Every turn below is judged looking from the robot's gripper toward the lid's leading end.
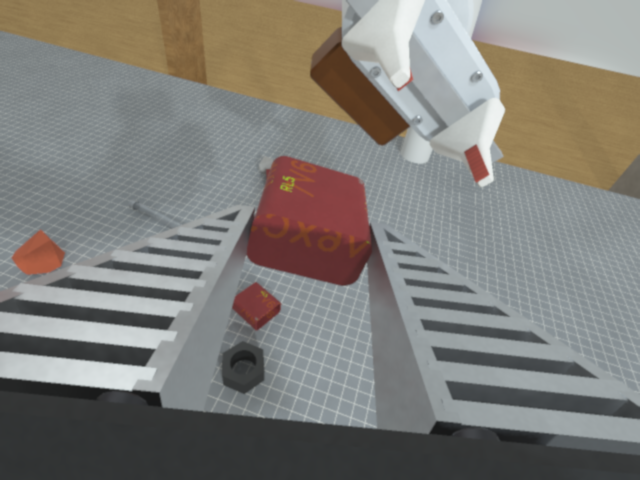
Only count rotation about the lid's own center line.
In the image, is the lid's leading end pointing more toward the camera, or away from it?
away

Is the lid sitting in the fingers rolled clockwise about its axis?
yes
